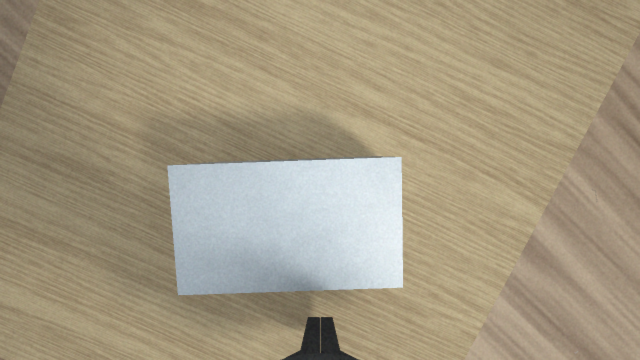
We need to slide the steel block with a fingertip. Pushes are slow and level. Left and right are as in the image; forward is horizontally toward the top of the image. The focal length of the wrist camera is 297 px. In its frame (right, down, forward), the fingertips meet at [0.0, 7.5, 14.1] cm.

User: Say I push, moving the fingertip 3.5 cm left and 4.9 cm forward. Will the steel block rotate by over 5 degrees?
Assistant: Yes

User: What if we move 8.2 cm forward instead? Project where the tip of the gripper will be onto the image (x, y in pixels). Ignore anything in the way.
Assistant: [320, 165]

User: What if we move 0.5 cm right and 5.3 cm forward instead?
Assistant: [331, 228]
